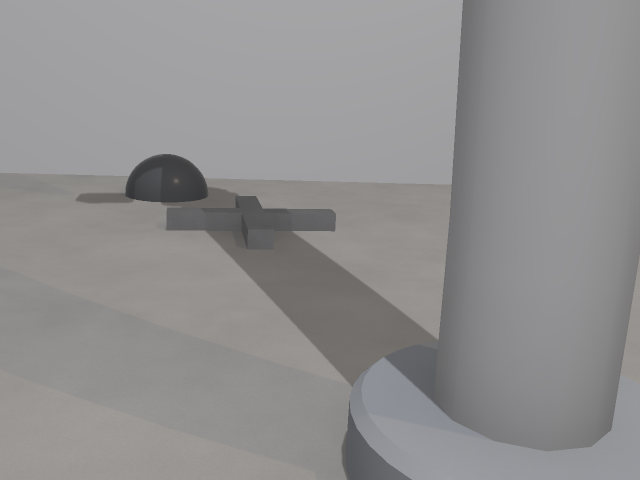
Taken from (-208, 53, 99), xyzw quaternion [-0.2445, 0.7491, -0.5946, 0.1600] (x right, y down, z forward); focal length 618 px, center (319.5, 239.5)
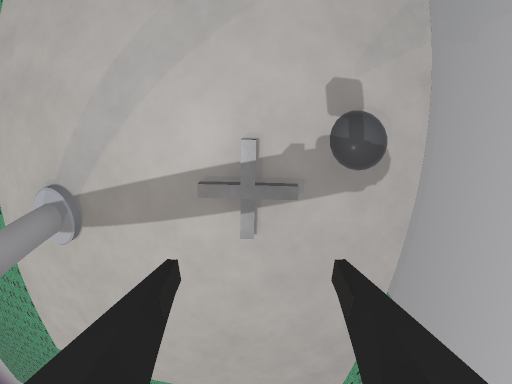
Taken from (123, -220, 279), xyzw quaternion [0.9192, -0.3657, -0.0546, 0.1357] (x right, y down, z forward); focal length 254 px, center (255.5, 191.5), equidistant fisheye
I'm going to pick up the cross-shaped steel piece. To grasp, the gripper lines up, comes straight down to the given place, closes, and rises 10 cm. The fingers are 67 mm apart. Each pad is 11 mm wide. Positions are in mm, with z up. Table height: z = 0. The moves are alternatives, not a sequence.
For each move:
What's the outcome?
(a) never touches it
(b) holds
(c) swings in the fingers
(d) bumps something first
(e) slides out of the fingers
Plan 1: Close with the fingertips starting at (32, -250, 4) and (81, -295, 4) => d
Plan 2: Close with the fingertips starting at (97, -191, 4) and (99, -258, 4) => e
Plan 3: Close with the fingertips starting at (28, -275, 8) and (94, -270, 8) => b
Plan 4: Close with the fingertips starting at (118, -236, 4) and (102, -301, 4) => d
